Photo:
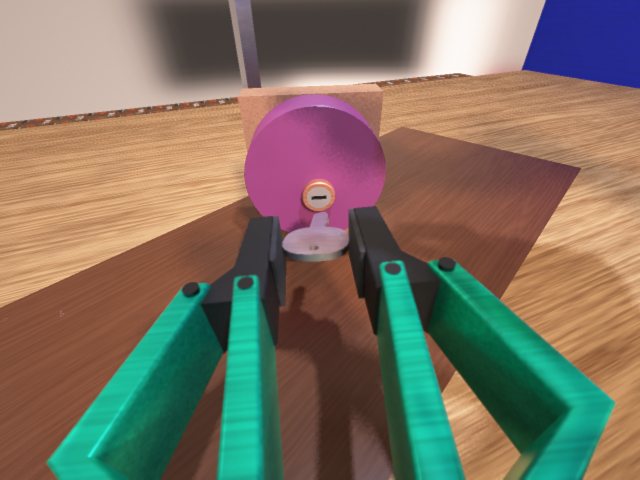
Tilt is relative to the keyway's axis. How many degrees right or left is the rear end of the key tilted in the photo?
8° left.

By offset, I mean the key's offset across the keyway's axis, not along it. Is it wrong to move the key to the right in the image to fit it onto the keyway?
Yes

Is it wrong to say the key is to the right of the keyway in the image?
No

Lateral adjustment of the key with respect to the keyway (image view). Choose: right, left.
Left

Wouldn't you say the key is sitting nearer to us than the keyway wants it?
Yes

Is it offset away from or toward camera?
Toward

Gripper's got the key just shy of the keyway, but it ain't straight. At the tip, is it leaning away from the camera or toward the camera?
Away

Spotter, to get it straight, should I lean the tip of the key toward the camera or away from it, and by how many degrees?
Toward the camera, 14°

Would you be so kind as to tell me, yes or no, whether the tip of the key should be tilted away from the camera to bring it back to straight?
No
